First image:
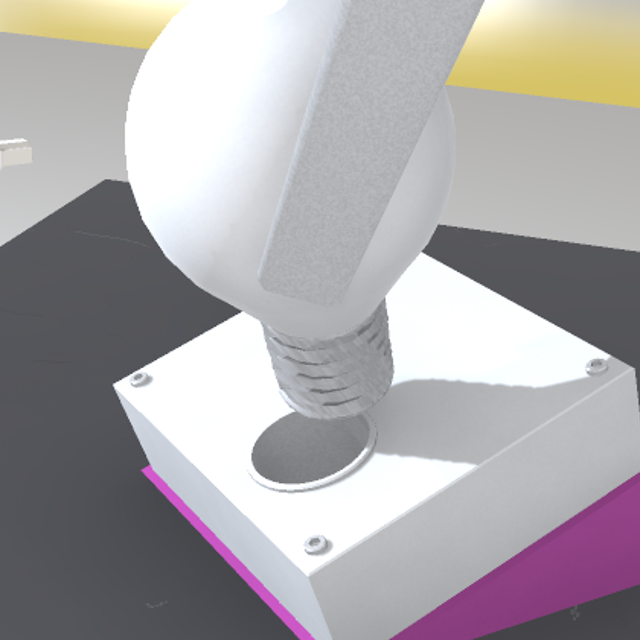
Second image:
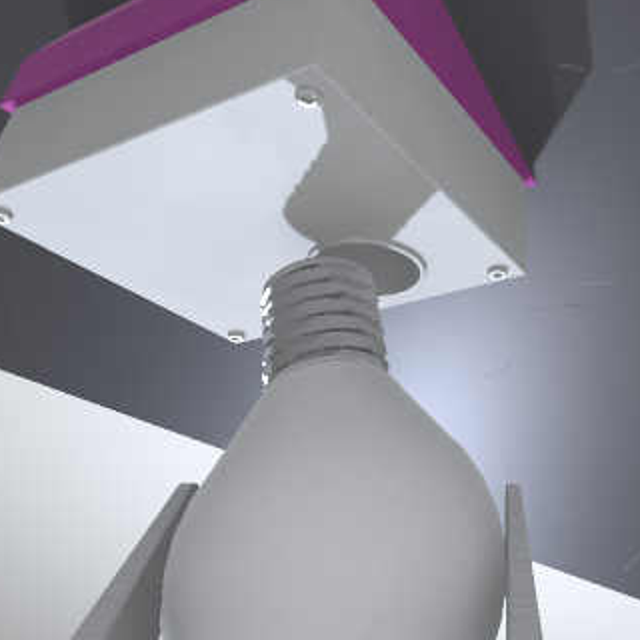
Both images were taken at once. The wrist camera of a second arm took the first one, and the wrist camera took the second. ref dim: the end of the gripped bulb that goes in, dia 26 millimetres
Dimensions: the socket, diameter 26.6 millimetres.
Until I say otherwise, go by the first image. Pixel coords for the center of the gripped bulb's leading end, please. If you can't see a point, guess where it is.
(336, 377)
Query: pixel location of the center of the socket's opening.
(310, 442)
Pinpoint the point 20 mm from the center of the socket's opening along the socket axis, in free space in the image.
(284, 368)
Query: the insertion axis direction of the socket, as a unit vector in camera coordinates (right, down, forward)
[0.24, 0.70, 0.67]
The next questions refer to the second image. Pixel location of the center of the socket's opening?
(366, 271)
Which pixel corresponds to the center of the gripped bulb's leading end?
(320, 287)
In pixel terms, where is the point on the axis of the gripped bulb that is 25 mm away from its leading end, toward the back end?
(327, 388)
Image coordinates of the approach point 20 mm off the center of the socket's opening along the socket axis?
(356, 349)
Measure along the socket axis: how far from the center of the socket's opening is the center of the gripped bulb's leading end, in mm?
9.1 mm
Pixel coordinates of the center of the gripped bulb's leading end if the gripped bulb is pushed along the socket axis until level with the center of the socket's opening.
(325, 253)
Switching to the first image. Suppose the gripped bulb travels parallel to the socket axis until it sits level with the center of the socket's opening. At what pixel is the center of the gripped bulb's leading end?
(346, 410)
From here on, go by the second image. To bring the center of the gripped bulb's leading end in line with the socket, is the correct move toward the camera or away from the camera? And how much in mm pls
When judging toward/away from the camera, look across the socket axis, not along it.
6.7 mm away
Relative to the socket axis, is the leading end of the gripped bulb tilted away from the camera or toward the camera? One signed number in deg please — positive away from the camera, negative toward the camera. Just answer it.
9
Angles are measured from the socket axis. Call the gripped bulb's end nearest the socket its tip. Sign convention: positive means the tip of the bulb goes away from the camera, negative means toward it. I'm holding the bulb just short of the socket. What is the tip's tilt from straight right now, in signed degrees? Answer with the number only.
9
